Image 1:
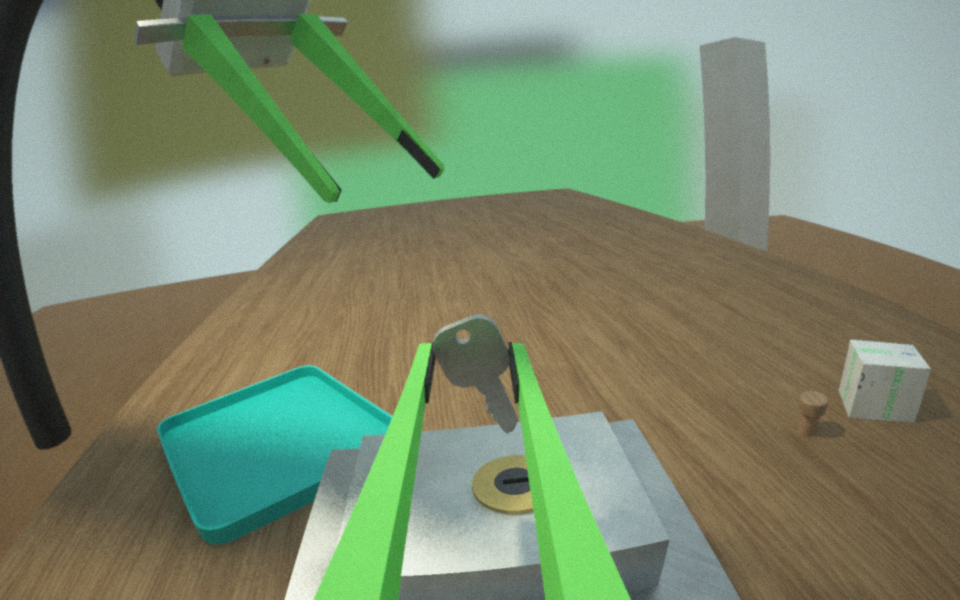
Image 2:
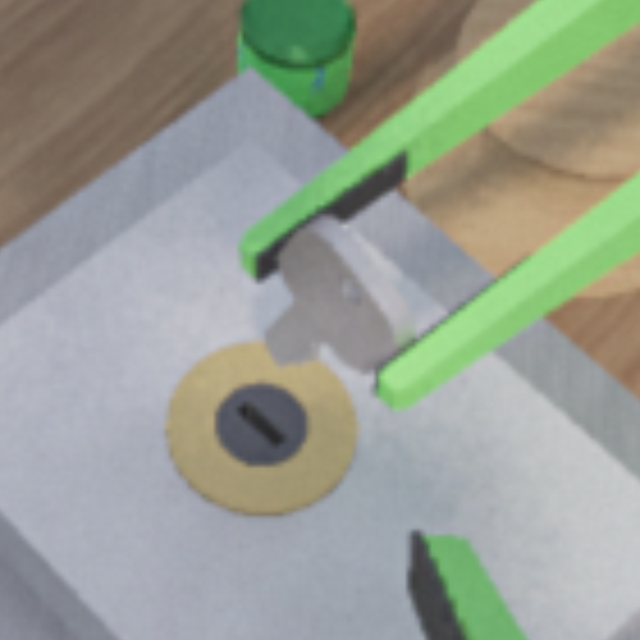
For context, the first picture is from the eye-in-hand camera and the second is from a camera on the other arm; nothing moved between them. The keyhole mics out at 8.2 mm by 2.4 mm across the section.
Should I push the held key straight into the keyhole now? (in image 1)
Not yet. Swing the held key's upper end 18.6° right, pivoting on its leading end. Roll it 3.0° counterclockwise, as seen from its upper end. Shift the held key 0.0010 m right and 0.0009 m away from the camera. Then guide it straight in.
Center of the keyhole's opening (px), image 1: (515,480)
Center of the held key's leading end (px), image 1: (509,430)
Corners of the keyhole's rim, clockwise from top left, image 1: (502,480), (527,477), (529,481), (503,484)
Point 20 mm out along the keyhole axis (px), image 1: (513,429)
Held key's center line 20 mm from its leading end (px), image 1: (483,375)
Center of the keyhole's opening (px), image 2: (261,424)
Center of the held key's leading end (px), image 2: (279,357)
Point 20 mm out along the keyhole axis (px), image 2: (268,356)
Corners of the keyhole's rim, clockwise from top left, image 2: (235,410), (248,400), (287,438), (275,448)
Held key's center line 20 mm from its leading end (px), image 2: (324,315)
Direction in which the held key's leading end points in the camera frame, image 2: [-0.18, 0.23, 0.96]
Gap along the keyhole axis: 0.0202 m
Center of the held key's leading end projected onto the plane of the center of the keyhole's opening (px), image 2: (271,425)
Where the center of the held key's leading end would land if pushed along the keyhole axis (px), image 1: (512,483)
